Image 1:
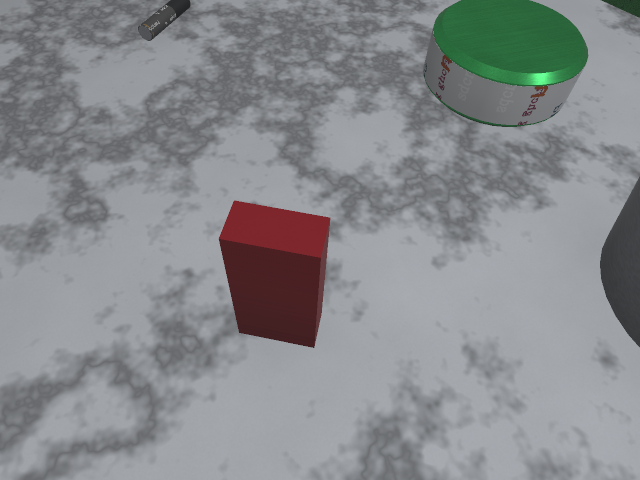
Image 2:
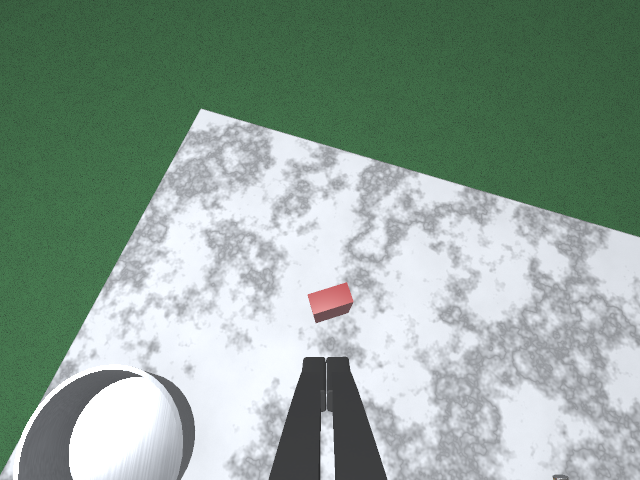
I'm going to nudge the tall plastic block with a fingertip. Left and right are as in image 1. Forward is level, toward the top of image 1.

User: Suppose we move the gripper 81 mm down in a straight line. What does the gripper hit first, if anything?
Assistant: Nothing
